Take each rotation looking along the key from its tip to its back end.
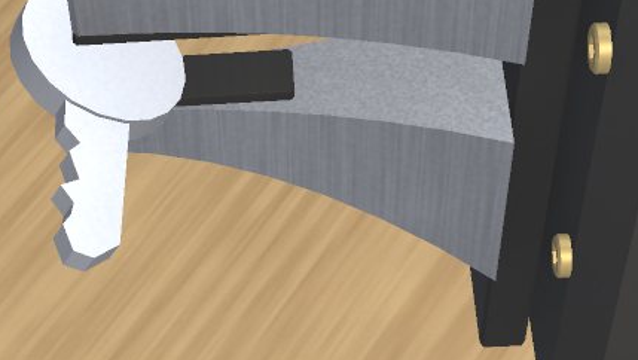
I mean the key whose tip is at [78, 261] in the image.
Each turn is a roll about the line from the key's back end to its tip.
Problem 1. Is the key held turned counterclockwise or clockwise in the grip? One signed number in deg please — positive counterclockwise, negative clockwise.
-30
